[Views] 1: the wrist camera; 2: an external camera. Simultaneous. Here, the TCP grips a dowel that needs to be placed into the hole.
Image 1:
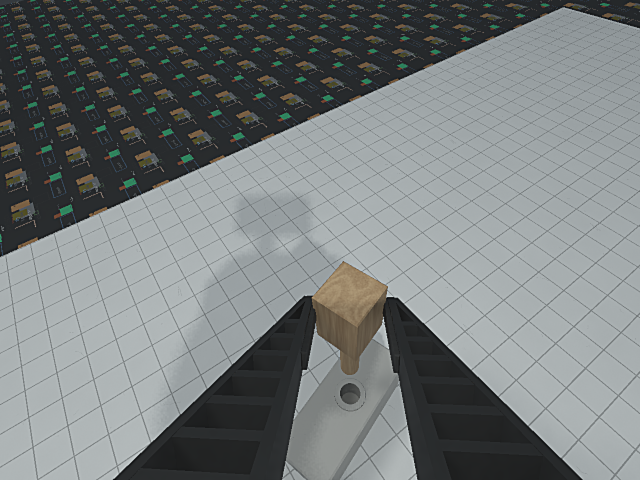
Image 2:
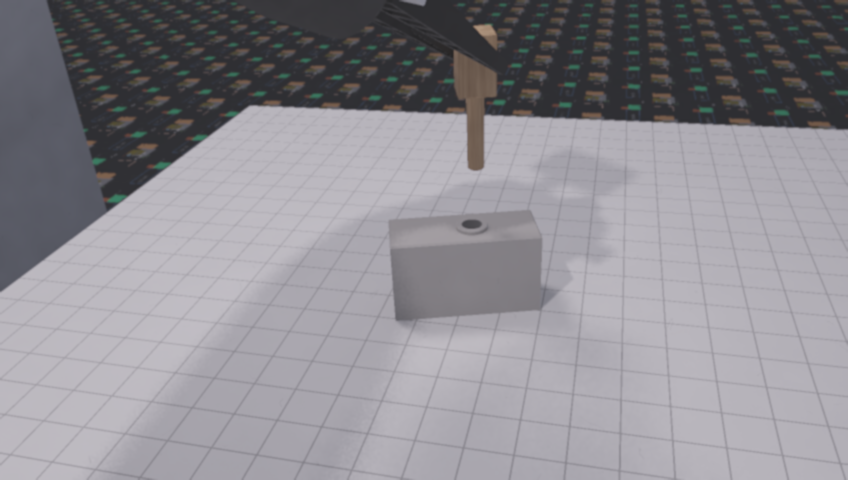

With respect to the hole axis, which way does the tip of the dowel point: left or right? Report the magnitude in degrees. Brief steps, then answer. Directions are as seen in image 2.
Tip at (475, 168)
50 mm back along its center line: (474, 75)
If it were straight, that would be at (474, 75)
The difference has a component of 0.0 px left
At about 2.03 px/mm, that's 0.0 / 2.03 = 0.0 mm
Its upper end leans asin(0.0 / 50) = 0° that way
So: 0°

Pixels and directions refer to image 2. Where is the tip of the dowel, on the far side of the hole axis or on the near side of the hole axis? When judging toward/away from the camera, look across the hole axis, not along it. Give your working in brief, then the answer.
Image 2: tip at (475, 168), hole at (471, 224)
Image 1: tip at (349, 366), hole at (350, 393)
Let g be the gap along the axis, d the offset away from image 2's camera, and s the offset to the right in image 2
s ≈ 2.6 mm
In image 2 it looks 29.5 mm out along the axis: 0.88 g + 0.47 d = 29.5
In image 1 it looks -0.3 mm across the axis (right is positive): -0.75 d + 0.66 s = -0.3
Solving: g = 32.1 mm, d = 2.7 mm
So: Far side

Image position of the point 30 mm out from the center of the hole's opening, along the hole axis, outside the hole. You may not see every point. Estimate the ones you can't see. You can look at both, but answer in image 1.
(350, 375)

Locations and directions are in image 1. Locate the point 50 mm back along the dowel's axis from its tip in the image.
(349, 320)

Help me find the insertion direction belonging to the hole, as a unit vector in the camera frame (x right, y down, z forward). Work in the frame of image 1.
[0.06, 0.63, 0.77]

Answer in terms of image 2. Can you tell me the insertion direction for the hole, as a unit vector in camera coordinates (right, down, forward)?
[0.04, 0.87, 0.49]

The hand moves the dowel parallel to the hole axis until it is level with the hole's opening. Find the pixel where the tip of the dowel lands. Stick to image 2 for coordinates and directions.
(476, 221)

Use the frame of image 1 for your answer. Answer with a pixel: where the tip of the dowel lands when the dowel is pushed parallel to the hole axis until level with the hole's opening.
(349, 386)

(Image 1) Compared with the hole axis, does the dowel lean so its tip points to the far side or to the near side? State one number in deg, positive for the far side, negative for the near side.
0
